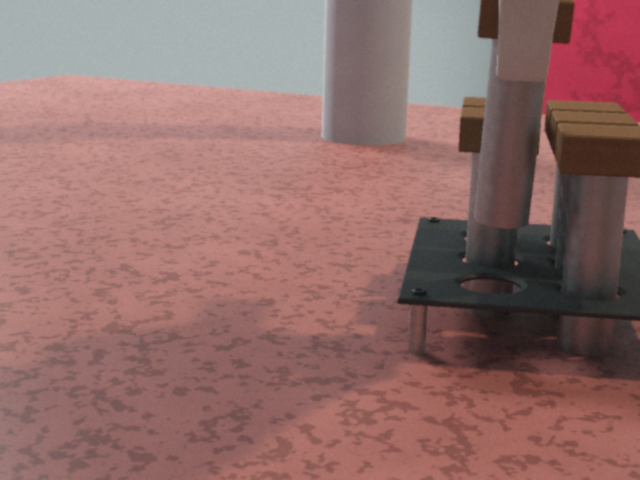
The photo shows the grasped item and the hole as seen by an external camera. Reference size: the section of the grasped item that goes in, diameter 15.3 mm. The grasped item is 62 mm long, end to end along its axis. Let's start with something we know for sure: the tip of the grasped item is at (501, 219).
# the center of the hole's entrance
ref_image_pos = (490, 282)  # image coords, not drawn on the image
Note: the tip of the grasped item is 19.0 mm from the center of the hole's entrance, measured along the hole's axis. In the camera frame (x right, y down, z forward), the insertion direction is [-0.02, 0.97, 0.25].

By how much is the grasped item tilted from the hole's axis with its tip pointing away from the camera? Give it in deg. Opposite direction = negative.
5
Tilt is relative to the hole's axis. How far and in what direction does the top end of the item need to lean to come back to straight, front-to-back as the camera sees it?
5° away from the camera
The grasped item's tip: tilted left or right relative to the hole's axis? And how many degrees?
left, 2 deg
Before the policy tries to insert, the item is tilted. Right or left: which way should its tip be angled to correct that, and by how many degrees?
Right, 2 degrees
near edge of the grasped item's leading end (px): (500, 228)
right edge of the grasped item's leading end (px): (528, 222)
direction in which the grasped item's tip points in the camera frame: [-0.04, 0.94, 0.33]
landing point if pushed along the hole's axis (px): (496, 284)
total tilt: 5 deg
